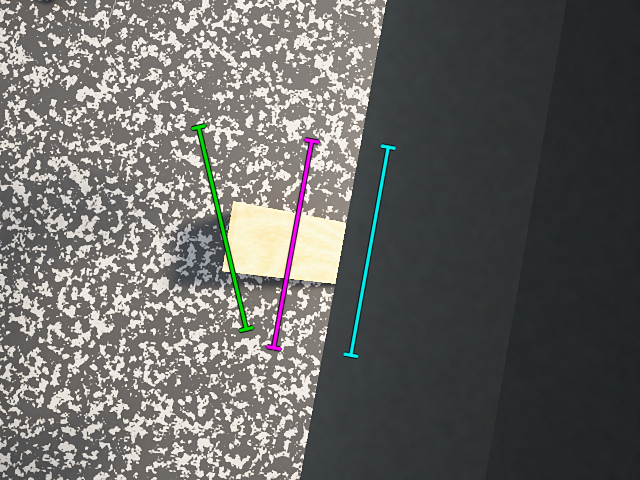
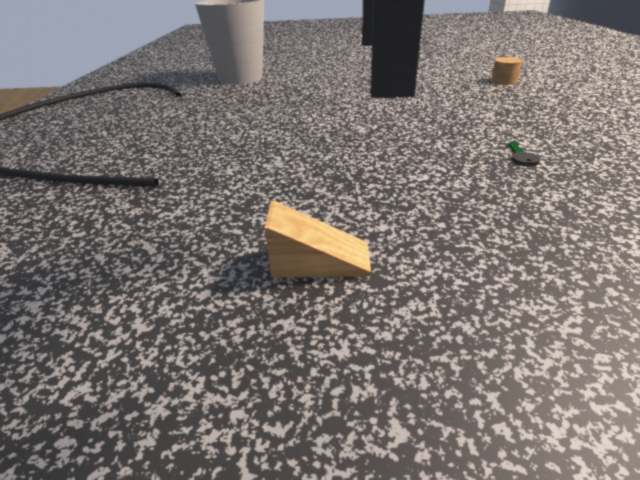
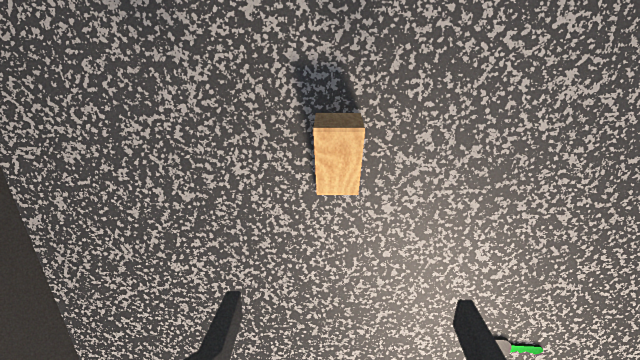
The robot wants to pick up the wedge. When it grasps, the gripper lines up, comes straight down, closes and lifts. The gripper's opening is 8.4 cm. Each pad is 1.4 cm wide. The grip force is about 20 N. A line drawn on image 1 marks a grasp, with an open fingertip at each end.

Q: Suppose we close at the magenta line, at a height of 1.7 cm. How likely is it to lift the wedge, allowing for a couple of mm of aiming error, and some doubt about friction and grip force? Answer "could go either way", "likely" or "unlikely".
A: likely
